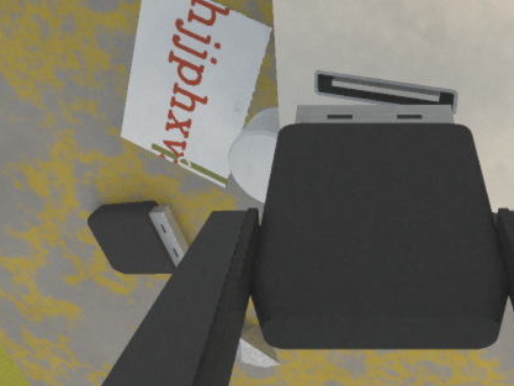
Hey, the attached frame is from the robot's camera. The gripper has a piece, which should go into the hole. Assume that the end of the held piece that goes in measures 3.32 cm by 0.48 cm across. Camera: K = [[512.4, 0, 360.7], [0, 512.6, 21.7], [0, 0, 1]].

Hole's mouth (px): (383, 92)
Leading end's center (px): (373, 112)
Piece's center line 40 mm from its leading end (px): (379, 291)
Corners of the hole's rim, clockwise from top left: (317, 73), (454, 93), (452, 112), (317, 91)
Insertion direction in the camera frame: [0.26, -0.37, 0.89]
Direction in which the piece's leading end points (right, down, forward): [0.00, -0.54, 0.84]
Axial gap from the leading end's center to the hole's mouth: 12.1 mm
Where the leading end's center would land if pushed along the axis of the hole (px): (385, 85)

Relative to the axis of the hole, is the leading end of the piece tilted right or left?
Left

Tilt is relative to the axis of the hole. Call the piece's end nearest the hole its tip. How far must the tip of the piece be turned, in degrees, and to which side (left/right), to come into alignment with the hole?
17 degrees, right

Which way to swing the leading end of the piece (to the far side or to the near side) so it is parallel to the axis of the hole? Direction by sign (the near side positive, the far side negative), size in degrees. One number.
-4

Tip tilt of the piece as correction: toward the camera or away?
As correction, the tip should be tilted 4° away from the camera.

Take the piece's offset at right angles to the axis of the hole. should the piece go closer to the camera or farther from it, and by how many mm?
farther from the camera, 2.1 mm
